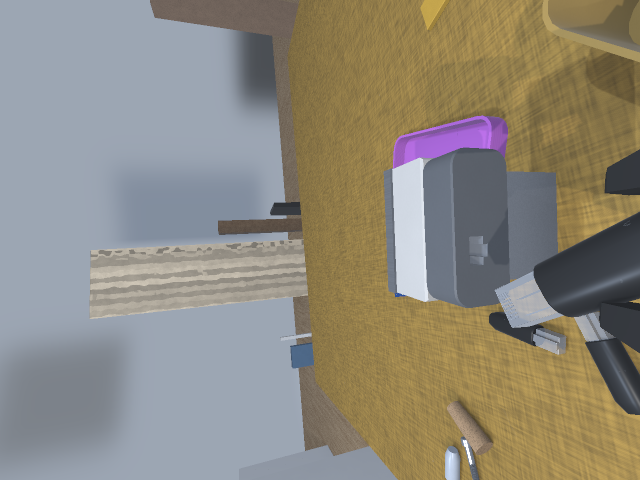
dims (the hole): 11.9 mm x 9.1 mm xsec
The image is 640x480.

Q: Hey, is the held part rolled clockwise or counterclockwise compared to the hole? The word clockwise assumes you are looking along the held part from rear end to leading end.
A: Clockwise
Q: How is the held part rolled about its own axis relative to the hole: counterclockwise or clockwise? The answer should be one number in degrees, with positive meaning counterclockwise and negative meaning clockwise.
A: -4.7
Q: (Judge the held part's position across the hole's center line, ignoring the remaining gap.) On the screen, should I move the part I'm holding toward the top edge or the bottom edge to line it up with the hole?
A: top
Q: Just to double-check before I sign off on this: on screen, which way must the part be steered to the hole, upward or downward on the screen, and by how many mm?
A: Upward, 18.0 mm
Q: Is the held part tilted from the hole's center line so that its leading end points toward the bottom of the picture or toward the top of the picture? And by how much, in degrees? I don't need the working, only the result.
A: 31.5° down
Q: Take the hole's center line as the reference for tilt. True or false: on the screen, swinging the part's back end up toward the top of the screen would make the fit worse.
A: True
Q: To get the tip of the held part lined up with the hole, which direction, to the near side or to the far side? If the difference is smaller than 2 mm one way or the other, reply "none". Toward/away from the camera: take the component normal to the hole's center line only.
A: Far side
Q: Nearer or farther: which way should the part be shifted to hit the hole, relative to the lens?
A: Farther
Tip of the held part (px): (510, 308)
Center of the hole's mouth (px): (476, 251)
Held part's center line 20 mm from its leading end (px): (575, 282)
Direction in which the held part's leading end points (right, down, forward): [-0.26, 0.52, 0.81]
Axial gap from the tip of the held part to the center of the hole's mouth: 27.0 mm
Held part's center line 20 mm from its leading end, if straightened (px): (588, 328)
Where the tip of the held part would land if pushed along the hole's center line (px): (447, 292)
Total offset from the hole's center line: 21.3 mm
